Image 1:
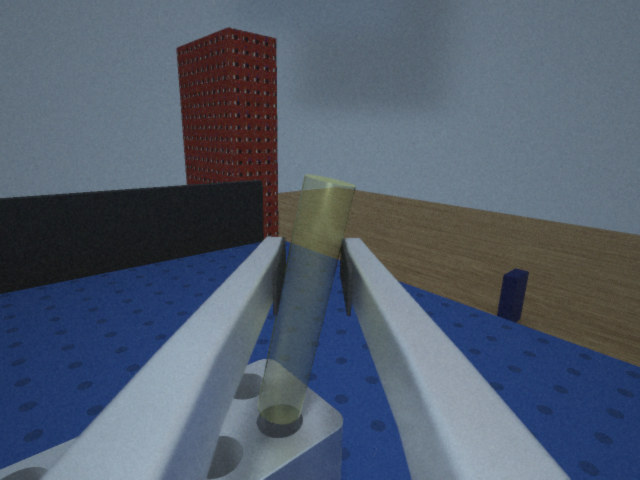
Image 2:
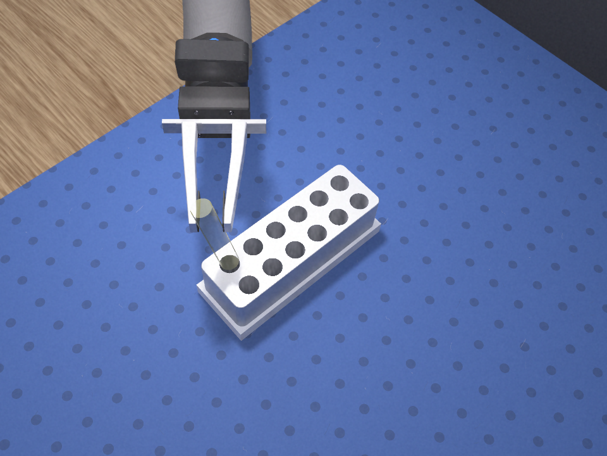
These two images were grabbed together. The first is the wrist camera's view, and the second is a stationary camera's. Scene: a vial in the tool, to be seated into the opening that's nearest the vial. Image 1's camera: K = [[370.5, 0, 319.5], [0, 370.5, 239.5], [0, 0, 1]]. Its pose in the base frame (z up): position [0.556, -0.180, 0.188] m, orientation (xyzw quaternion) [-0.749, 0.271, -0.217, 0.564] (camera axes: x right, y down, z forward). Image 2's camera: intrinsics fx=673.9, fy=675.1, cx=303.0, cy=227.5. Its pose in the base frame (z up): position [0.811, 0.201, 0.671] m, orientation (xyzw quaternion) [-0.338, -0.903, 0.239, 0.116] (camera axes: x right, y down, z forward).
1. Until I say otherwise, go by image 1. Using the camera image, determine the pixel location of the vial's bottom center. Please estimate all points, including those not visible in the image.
[279, 409]

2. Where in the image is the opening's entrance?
[280, 420]

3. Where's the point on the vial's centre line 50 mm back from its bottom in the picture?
[301, 308]

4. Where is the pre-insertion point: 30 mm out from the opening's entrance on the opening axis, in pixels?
[279, 361]

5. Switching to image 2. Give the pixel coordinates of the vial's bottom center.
[229, 261]

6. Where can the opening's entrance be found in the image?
[229, 263]

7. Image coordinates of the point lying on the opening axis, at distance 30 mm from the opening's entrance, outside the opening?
[228, 249]

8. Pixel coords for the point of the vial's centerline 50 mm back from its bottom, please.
[216, 237]

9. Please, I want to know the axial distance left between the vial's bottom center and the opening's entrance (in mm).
5.7 mm

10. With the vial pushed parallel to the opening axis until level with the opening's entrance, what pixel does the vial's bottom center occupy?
[230, 264]

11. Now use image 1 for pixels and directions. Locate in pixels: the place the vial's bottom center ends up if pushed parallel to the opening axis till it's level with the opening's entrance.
[279, 419]
